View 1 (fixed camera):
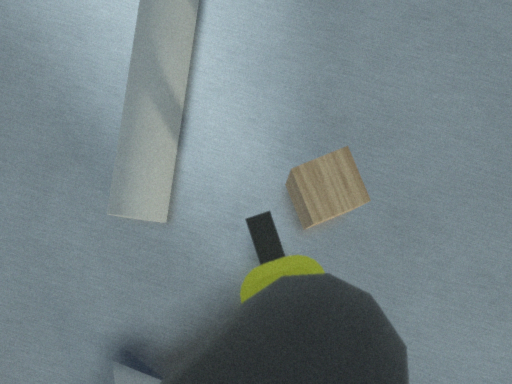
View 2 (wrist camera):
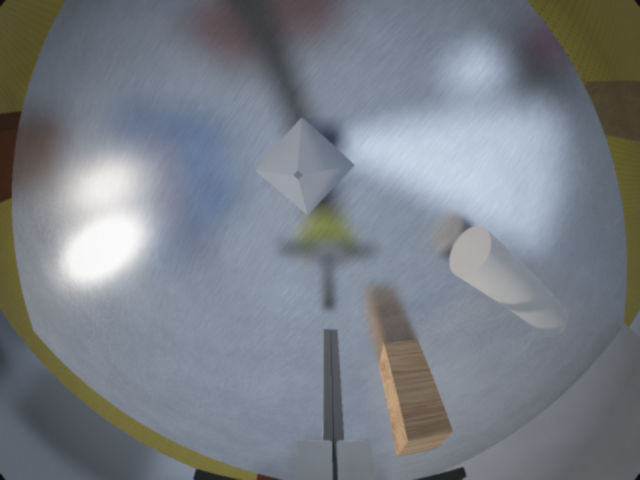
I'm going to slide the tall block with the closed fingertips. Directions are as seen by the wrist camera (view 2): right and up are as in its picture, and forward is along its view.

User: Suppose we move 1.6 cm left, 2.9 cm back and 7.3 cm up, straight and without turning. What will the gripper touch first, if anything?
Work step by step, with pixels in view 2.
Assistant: Path of the gripper's tip: (330, 333) to (301, 220)
Height above the table: 1.5 cm to 1.5 cm
Nothing is in the way.
Answer: Nothing

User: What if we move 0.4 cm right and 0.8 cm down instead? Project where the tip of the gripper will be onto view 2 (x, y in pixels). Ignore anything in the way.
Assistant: (335, 343)

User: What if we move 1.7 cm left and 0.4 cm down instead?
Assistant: (305, 338)

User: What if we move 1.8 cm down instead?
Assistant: (329, 355)

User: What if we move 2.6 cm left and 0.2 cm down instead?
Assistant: (291, 335)
